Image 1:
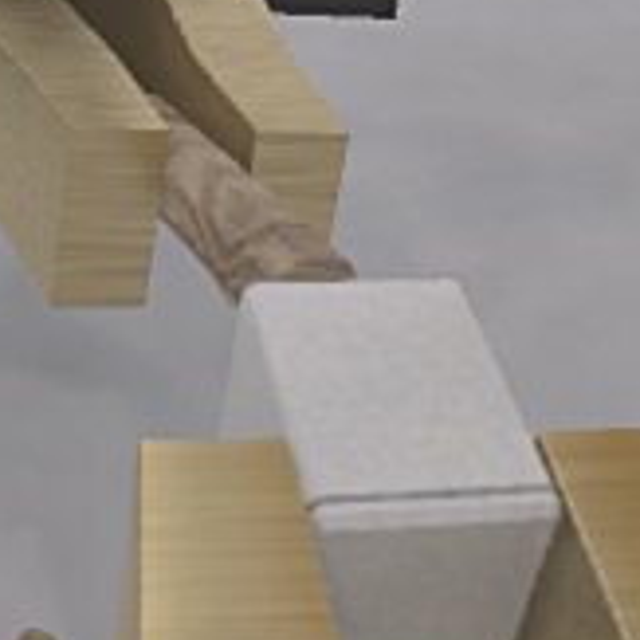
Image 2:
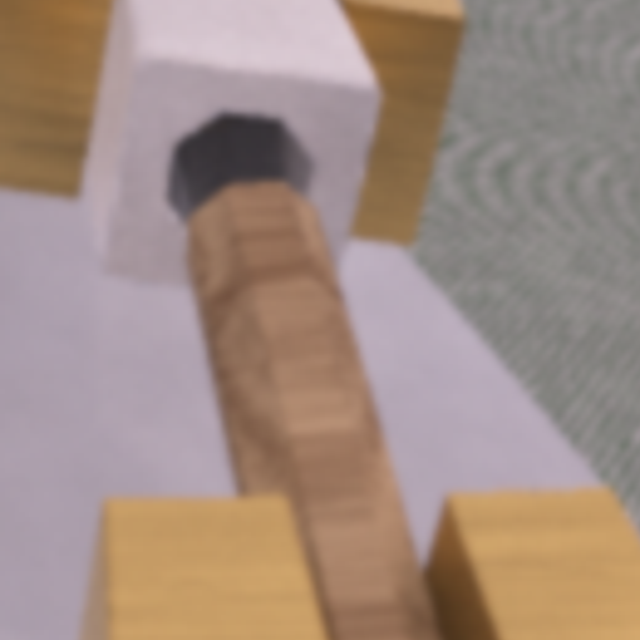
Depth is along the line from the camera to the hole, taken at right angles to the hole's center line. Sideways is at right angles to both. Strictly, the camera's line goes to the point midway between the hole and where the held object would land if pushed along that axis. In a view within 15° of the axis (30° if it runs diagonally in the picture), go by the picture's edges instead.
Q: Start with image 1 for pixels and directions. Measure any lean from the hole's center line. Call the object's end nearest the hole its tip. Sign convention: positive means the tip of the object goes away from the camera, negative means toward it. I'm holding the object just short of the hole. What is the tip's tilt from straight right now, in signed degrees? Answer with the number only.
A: -11.2

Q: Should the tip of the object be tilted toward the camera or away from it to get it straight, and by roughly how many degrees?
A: Away from the camera, 11.2°

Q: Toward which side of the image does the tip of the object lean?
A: Right

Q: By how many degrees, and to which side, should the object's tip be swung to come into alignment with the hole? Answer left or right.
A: 12.8 degrees, left
